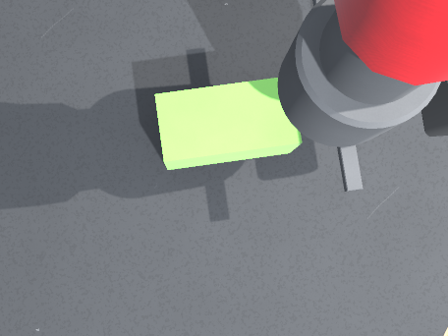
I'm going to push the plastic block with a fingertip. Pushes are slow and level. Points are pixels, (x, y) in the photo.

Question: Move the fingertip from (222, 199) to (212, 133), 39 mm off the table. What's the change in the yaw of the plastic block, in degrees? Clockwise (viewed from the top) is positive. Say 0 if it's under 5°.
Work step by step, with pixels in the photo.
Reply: In the photo, it goes mostly up.
The center of mass is at (226, 125). Projected to the push's height, it's at (227, 120).
The push's line passes left of the center of mass.
Pushing up, left of the center of mass, turns it clockwise.
Answer: 20
